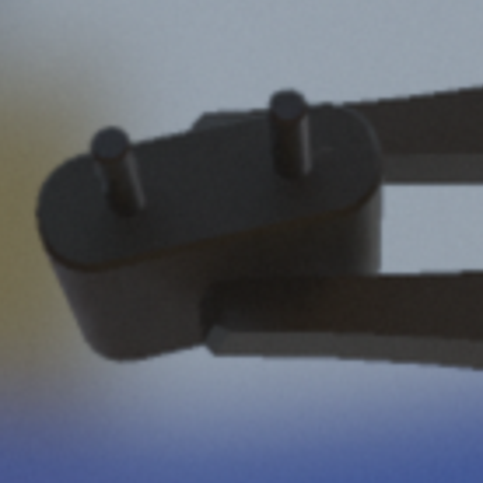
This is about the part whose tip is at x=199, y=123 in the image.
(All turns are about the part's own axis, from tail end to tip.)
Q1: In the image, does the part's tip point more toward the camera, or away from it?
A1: toward

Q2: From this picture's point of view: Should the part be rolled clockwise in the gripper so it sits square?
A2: yes

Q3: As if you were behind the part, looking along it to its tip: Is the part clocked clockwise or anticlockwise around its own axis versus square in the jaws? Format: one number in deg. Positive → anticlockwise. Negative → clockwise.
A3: -4

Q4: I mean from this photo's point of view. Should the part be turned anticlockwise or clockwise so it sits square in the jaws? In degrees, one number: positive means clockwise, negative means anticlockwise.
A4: 4

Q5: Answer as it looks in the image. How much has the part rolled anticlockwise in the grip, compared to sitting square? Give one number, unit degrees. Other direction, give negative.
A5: 4
